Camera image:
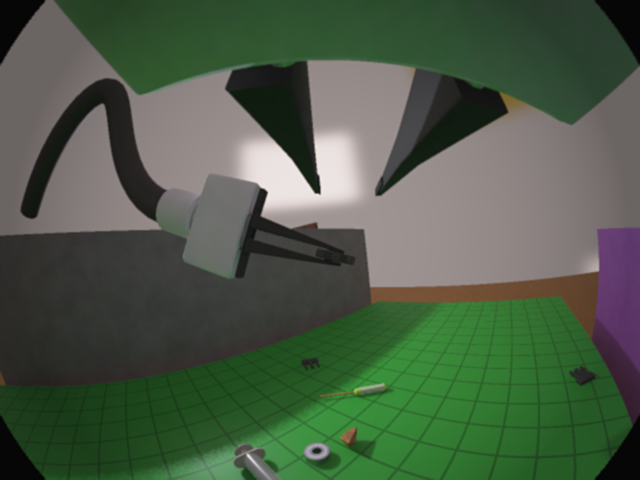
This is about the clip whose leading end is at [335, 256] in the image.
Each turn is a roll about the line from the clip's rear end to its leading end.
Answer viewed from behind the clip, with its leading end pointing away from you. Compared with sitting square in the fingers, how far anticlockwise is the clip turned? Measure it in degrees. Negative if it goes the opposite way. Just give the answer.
-2

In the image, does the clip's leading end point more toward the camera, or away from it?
toward

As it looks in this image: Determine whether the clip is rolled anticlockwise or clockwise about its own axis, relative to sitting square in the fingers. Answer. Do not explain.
anticlockwise
